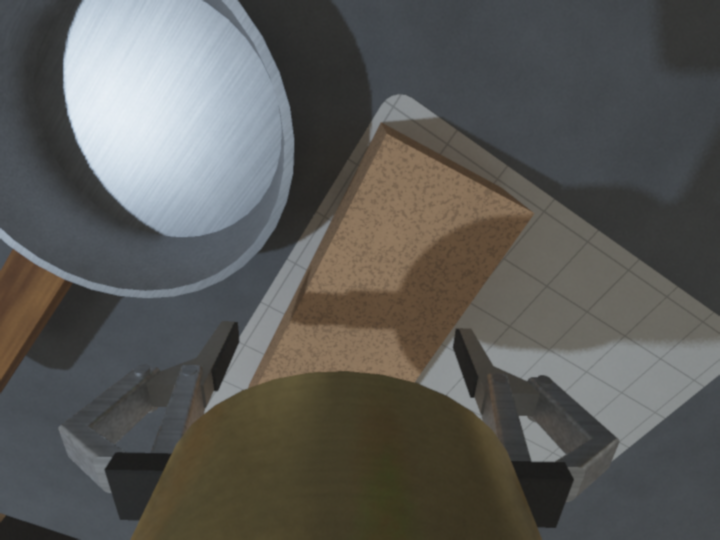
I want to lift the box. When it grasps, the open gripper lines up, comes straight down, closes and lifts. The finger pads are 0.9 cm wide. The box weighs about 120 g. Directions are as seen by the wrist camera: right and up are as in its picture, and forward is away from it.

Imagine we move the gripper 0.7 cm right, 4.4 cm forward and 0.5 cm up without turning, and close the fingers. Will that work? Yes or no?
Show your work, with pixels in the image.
Open fingertips: [278, 309] and [448, 314]
Their height above the table: 1.8 cm
Way in: clear.
The fingers overlap it by 2.4 cm from their tips.
Width at the pads: 7.7 cm
Once gripped, the pads press on it about 25° from head-on.
Weight: about 120 g
Center of mass: [362, 316], 0.1 cm horizontally from the middle of where it's gripped
The pads can hold that.
Answer: Yes

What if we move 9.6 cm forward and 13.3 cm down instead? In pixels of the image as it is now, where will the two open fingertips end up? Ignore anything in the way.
[282, 519] and [420, 522]

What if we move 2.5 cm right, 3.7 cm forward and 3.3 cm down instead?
[310, 387] and [486, 392]
